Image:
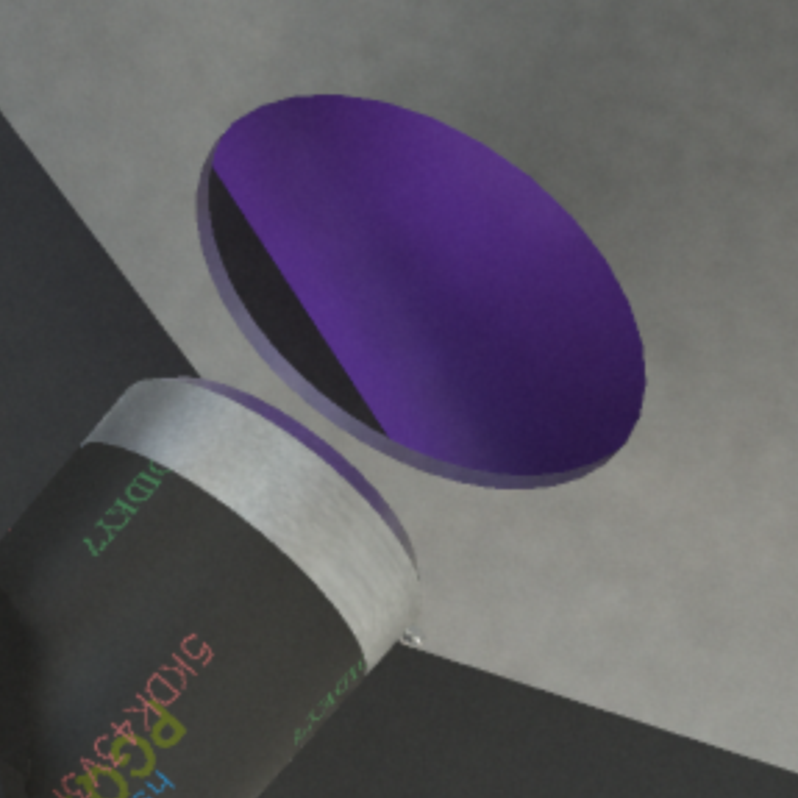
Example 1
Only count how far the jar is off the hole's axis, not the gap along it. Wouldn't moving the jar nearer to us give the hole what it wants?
Yes
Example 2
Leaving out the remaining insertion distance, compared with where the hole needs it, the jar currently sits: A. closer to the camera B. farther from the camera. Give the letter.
B
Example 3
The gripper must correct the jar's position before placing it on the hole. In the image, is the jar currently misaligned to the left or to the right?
To the right
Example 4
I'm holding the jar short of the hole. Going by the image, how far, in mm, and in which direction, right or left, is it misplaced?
2 mm, right
